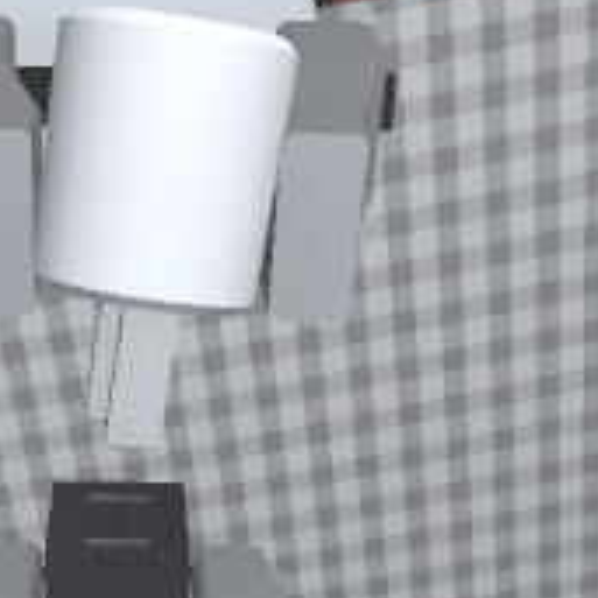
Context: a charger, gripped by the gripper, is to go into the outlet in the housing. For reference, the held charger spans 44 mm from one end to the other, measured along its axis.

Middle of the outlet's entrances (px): (117, 522)
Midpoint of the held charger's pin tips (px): (118, 435)
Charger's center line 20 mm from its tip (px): (144, 262)
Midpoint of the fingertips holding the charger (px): (153, 228)
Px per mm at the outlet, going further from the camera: 3.5
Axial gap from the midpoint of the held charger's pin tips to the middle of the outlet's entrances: 10.4 mm
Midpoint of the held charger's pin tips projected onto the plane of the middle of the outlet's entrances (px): (117, 514)

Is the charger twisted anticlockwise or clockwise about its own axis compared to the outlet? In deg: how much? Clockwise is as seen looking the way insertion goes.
Anticlockwise, 11 degrees

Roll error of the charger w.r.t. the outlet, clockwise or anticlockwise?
Anticlockwise

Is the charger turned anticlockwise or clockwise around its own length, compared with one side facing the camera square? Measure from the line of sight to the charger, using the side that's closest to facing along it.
Anticlockwise

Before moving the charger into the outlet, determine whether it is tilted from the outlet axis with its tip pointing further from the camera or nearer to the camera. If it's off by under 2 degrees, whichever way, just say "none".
Nearer

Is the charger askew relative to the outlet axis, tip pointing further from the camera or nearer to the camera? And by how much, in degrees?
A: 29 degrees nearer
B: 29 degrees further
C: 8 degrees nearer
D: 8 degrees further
C

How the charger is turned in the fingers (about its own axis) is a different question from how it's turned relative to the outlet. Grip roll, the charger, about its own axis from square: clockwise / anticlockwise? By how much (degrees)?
Anticlockwise, 12 degrees

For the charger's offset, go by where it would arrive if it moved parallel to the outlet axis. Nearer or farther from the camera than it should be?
farther

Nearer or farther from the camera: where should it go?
nearer

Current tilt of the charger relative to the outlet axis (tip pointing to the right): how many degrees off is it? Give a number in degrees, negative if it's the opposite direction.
-8

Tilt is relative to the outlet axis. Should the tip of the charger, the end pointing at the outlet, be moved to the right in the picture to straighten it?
Yes
